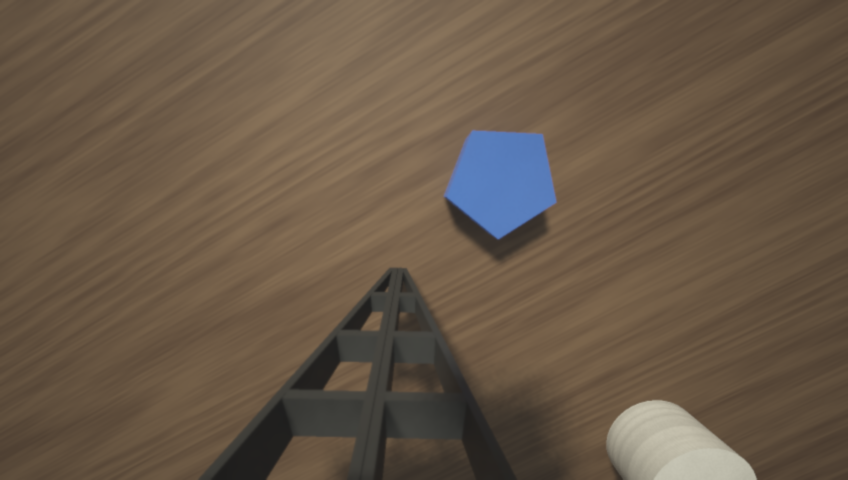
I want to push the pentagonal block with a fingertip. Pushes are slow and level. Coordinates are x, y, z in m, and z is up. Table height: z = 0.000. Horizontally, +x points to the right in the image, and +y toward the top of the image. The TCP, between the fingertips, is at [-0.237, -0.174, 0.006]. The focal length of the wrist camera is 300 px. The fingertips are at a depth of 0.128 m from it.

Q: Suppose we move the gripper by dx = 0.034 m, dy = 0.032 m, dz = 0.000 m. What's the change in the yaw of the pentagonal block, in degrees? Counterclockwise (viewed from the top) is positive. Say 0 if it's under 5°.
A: 0
